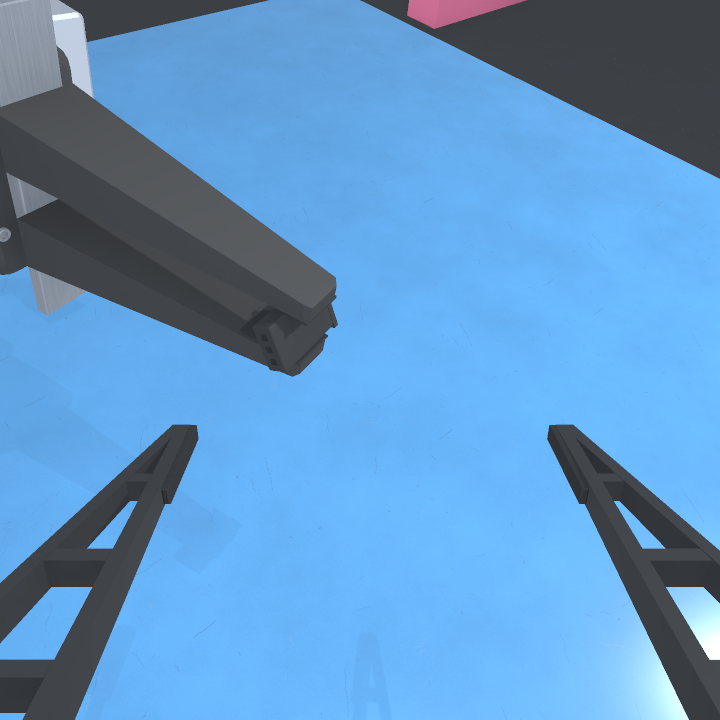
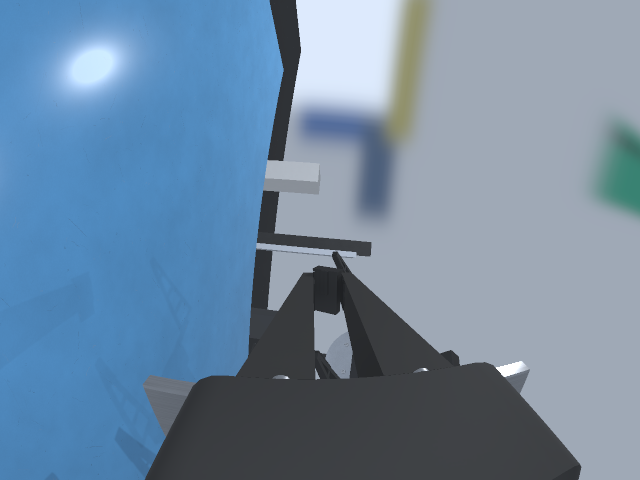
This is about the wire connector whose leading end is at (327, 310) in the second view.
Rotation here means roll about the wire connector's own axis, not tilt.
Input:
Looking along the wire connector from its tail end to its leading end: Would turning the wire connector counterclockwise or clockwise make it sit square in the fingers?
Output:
Counterclockwise
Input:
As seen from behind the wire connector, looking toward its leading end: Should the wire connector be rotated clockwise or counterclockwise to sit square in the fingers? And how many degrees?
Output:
30° counterclockwise
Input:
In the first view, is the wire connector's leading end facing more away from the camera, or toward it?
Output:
Toward
